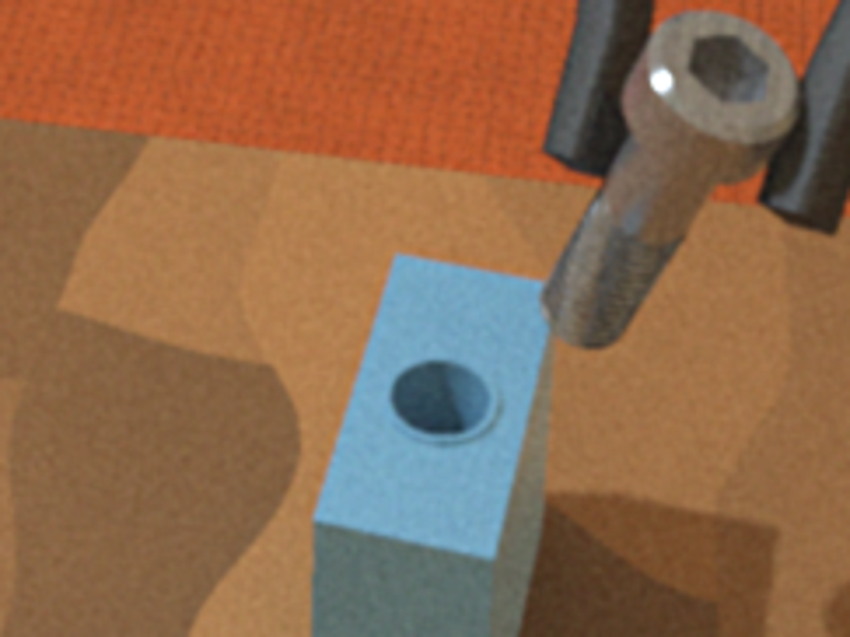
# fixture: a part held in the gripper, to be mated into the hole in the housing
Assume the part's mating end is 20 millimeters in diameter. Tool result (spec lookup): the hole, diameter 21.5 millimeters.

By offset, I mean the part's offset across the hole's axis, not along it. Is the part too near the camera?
No

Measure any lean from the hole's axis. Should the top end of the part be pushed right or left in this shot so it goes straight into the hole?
Left.

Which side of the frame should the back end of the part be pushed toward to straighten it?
Left

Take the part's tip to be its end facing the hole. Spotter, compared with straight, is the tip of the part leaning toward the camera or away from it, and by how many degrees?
Away from the camera, 11°

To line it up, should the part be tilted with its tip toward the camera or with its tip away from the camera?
Tilt it 11° with its tip toward the camera.

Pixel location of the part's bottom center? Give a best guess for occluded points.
[582, 311]

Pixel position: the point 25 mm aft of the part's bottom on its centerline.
[620, 248]

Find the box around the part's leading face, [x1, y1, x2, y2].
[541, 274, 622, 349]

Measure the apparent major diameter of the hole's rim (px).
101

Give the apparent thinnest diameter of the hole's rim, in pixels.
75

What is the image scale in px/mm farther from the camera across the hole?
3.5

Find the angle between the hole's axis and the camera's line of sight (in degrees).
43

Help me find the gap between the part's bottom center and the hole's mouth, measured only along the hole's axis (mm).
14.1

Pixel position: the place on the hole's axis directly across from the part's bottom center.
[442, 350]

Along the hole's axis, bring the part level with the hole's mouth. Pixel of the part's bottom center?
[578, 358]
